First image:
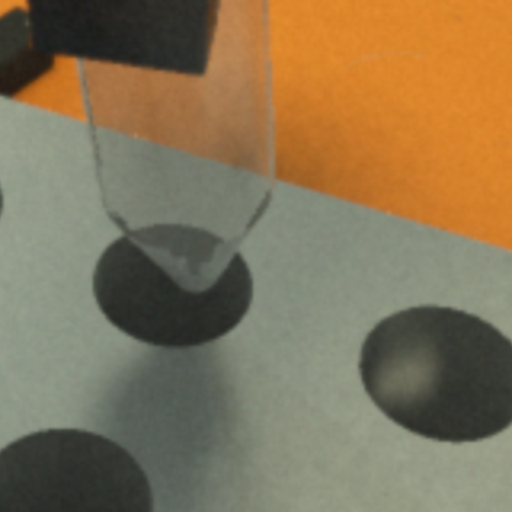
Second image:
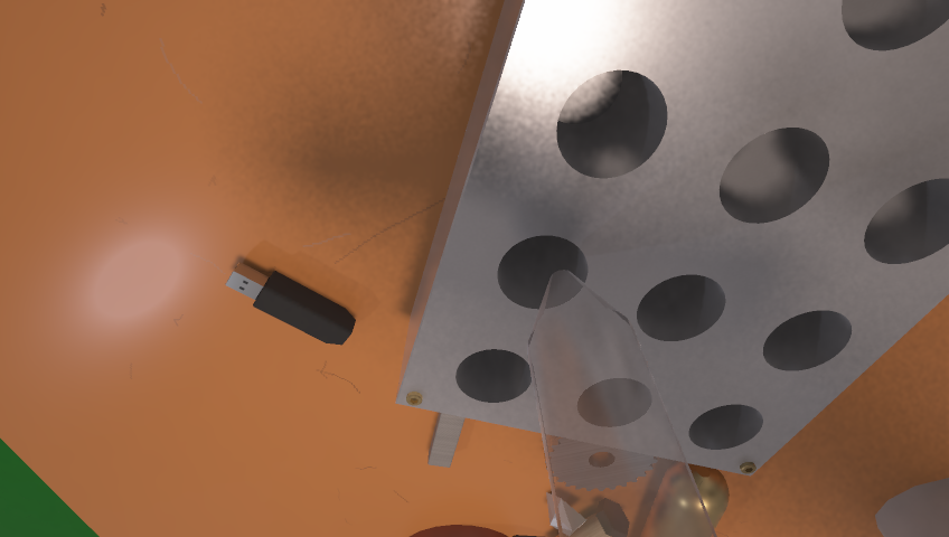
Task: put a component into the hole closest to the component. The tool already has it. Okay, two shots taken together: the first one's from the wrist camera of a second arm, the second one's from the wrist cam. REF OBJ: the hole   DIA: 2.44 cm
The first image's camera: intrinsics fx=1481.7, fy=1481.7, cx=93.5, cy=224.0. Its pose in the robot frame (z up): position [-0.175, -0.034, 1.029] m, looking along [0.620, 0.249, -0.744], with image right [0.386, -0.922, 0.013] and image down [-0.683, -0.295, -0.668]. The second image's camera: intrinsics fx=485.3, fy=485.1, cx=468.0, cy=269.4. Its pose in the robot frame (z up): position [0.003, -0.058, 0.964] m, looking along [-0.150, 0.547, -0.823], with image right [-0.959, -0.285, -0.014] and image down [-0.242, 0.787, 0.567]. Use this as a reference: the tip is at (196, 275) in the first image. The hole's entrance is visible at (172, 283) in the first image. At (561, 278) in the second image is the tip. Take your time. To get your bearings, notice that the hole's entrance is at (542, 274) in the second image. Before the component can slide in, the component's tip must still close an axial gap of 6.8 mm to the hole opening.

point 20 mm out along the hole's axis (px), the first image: (180, 193)
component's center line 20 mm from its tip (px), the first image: (187, 187)
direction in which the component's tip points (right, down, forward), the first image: [0.12, 0.63, 0.77]
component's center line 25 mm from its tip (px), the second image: (583, 356)
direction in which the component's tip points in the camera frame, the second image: [-0.05, -0.66, 0.75]
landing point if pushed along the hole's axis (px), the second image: (557, 263)
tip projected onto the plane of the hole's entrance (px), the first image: (193, 304)
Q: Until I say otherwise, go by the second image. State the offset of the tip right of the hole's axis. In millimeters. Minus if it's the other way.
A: 4.6
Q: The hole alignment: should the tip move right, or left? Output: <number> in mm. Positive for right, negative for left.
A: -4.6
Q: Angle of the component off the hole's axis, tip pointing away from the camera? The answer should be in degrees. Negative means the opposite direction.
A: -7.9
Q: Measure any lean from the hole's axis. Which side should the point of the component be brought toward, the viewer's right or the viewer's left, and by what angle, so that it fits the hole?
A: The viewer's right, 1.6°
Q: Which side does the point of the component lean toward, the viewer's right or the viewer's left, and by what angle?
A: The viewer's left, 1.6°
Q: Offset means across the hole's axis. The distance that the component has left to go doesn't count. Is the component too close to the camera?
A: Yes.
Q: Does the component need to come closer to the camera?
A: No.
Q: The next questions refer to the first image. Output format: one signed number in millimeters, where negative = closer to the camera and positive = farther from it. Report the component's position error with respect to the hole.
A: -3.8
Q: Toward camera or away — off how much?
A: 3.8 mm toward the camera.
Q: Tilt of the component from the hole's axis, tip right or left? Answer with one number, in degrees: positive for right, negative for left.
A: 7.1
